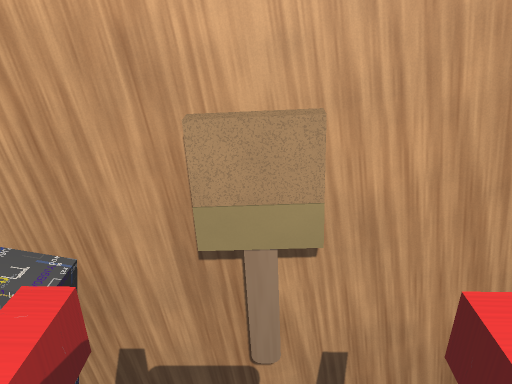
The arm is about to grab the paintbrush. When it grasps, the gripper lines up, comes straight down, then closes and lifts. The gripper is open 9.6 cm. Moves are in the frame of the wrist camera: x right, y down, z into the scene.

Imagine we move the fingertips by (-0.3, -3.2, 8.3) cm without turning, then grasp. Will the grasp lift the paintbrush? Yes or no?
No

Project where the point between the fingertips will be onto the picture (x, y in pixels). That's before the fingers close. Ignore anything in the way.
(256, 195)

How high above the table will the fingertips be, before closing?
2.2 cm

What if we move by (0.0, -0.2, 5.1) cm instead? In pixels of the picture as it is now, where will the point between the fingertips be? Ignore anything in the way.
(262, 273)

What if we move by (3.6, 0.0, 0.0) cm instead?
(402, 321)

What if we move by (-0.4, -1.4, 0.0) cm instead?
(249, 268)
